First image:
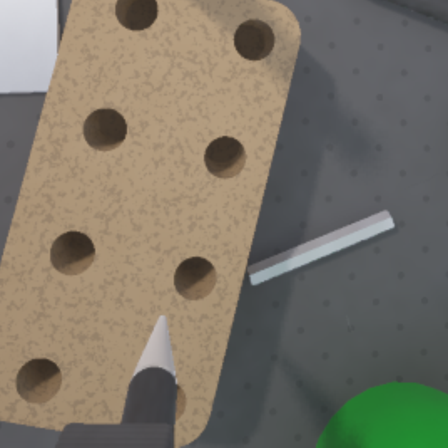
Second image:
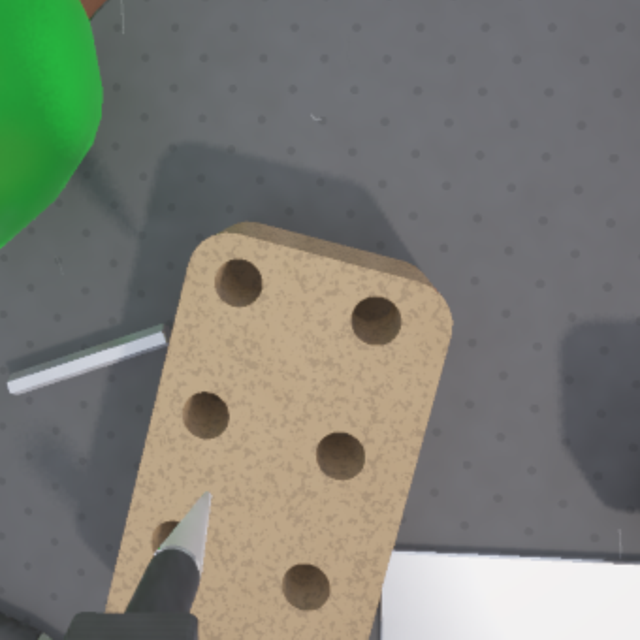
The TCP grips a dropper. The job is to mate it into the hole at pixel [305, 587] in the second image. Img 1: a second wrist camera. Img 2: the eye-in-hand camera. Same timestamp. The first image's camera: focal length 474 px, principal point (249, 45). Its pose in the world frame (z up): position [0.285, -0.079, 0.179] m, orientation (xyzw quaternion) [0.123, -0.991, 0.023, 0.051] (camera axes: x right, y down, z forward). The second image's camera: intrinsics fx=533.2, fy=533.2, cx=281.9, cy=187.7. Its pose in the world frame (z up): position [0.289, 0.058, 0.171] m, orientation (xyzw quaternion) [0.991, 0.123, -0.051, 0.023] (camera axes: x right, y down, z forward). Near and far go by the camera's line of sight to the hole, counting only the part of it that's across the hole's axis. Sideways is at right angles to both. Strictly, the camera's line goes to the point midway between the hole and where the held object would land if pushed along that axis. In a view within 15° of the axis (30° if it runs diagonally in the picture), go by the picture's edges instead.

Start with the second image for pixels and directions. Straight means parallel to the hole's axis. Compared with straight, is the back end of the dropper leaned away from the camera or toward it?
Toward the camera

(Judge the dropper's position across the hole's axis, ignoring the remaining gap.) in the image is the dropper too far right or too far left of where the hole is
too far left

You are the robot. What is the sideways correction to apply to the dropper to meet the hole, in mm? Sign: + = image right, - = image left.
+27 mm

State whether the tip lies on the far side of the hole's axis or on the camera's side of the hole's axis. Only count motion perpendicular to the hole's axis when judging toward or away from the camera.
camera's side

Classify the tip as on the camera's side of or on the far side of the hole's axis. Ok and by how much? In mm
37 mm to the camera's side
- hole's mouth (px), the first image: (105, 129)
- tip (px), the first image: (162, 319)
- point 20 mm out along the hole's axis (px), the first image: (90, 140)
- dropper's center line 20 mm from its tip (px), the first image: (154, 376)
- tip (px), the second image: (207, 495)
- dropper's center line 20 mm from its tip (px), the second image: (180, 560)
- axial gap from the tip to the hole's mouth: 29 mm
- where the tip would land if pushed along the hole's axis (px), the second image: (233, 430)
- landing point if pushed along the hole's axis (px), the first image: (169, 267)
